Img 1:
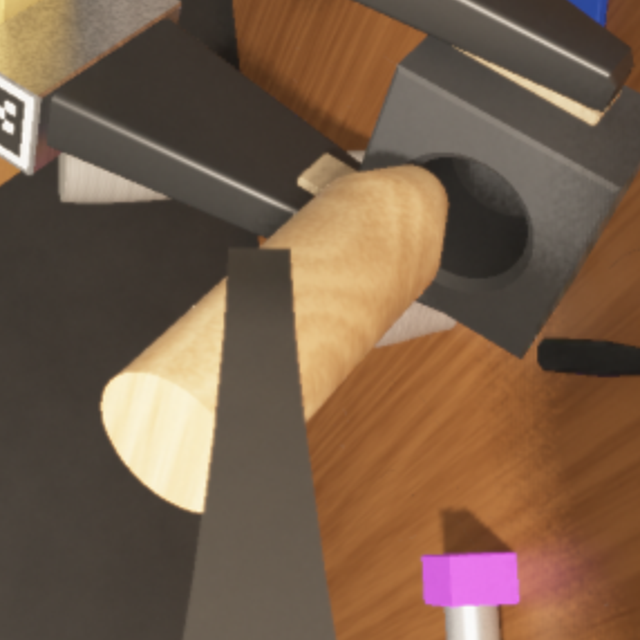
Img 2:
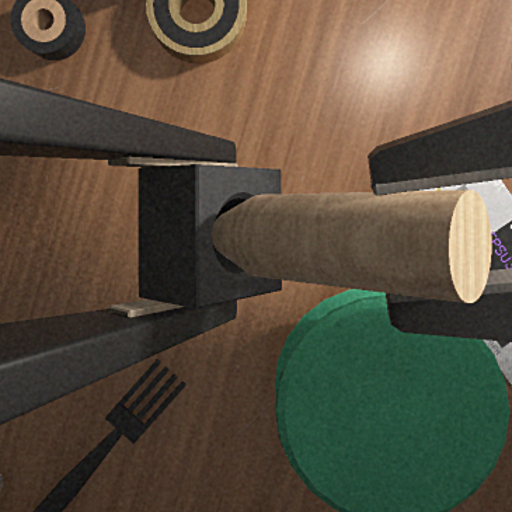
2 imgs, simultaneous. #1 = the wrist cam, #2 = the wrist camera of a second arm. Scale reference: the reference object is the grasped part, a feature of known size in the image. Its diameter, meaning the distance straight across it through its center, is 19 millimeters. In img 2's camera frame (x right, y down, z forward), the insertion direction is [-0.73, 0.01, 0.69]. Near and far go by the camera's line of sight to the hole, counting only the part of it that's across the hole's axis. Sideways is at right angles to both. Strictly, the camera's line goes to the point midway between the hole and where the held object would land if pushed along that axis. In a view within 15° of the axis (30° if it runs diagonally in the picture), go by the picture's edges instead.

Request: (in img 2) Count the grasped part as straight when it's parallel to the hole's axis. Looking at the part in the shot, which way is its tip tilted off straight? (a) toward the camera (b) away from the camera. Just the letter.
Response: b
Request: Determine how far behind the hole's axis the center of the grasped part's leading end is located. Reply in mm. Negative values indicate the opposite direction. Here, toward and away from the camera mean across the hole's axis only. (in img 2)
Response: -7
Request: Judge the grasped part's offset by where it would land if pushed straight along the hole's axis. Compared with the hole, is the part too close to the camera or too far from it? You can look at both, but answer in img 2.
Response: Too close
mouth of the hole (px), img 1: [457, 224]
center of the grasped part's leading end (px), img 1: [415, 197]
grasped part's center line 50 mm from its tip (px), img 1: [212, 401]
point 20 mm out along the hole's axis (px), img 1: [393, 302]
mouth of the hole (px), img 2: [243, 235]
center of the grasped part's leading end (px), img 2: [226, 233]
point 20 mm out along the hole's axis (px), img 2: [308, 239]
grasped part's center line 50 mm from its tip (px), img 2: [424, 243]
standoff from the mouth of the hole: 1 mm
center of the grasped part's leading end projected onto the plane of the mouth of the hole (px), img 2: [225, 233]
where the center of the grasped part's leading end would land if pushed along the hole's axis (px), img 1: [417, 195]
